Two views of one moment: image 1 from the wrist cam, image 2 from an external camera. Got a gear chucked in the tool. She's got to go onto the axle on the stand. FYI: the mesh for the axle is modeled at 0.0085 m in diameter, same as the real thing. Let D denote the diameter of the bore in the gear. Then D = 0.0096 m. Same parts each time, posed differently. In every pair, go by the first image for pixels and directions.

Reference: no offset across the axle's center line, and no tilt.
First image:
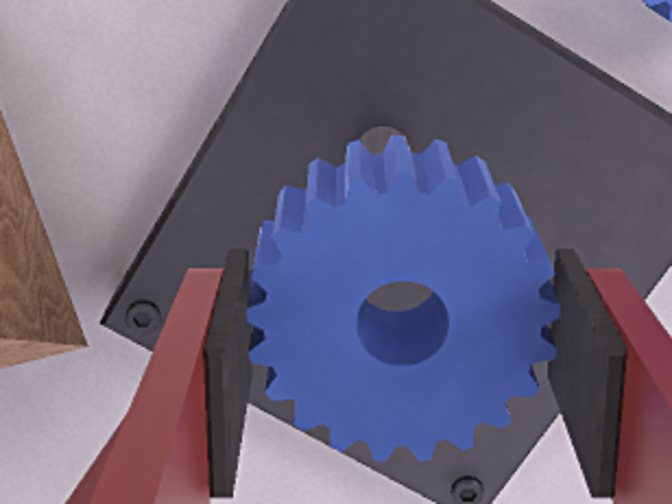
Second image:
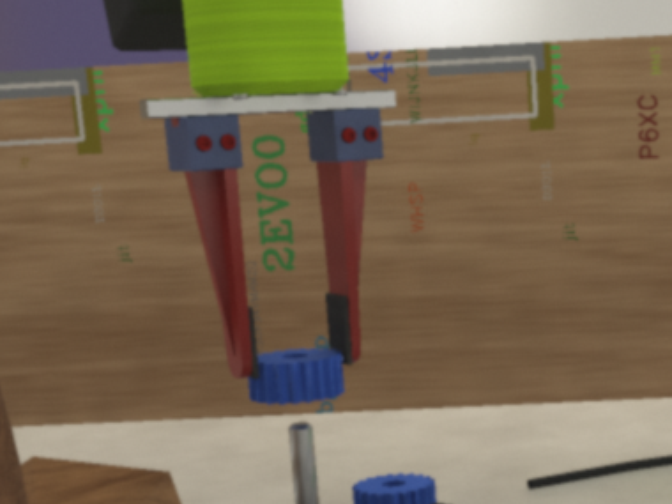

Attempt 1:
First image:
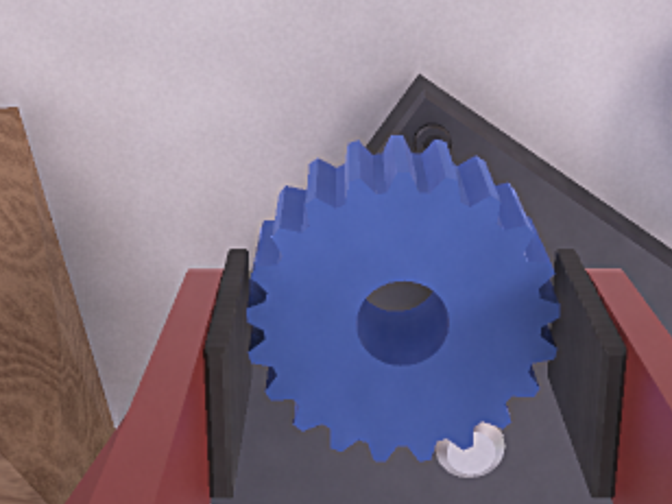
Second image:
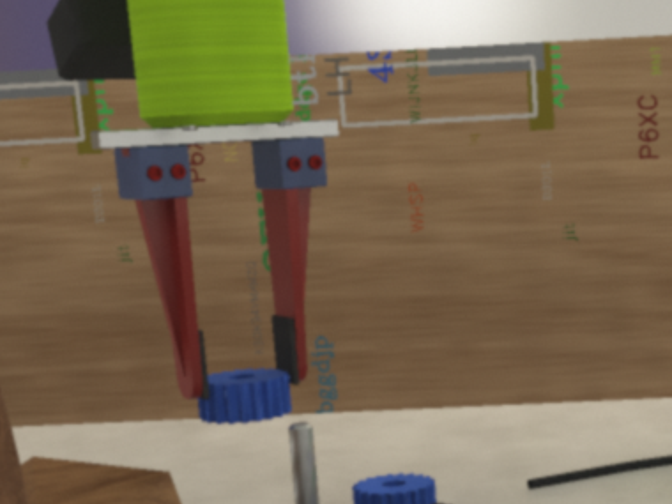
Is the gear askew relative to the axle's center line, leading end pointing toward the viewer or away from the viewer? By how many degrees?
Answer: 0°

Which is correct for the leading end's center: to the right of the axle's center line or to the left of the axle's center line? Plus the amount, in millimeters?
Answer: left, 5.2 mm

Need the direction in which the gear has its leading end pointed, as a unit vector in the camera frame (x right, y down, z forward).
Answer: [0.00, -0.33, 0.95]

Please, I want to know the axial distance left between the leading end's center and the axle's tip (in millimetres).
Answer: 1.5 mm

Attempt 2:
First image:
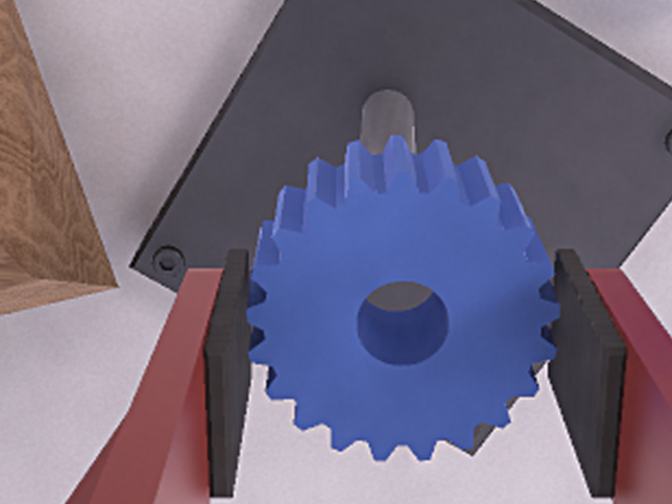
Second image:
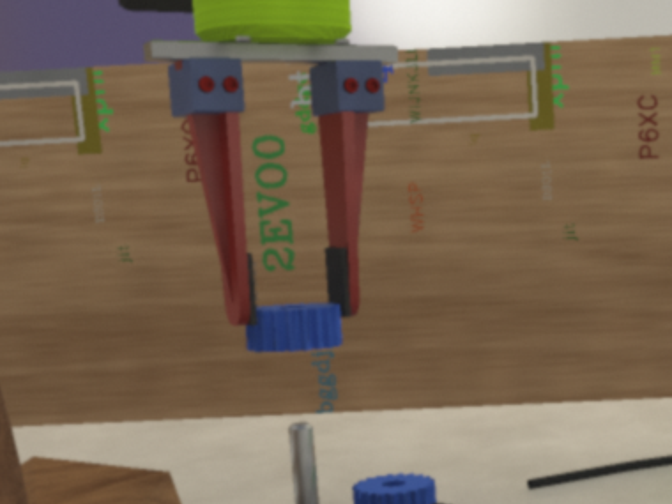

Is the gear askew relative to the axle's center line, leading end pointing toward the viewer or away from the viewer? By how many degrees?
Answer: away, 3°

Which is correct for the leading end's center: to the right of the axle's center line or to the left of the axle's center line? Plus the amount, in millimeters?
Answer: right, 1.1 mm

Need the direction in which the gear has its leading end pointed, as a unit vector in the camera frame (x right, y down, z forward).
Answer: [0.00, -0.33, 0.95]

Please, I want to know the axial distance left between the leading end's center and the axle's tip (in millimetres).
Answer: 27.0 mm

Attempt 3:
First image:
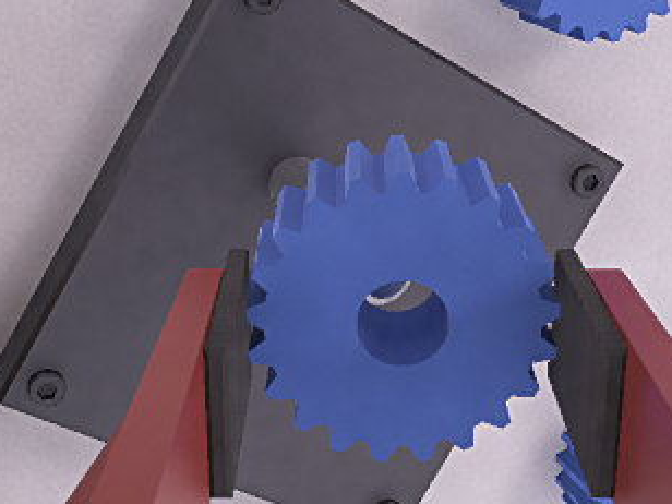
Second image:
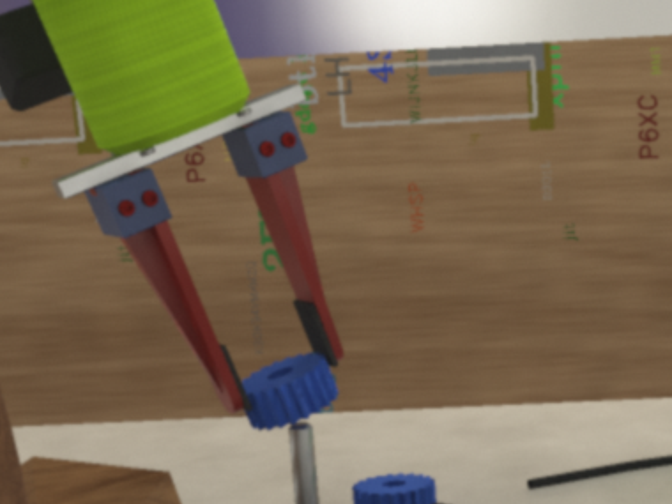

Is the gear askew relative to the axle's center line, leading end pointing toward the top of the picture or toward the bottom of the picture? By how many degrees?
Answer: up, 1°

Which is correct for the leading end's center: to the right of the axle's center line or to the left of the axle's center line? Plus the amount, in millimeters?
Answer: left, 0.5 mm

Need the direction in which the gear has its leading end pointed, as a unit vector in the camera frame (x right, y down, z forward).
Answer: [0.00, -0.33, 0.95]

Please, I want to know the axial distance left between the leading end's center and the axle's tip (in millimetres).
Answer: 5.2 mm
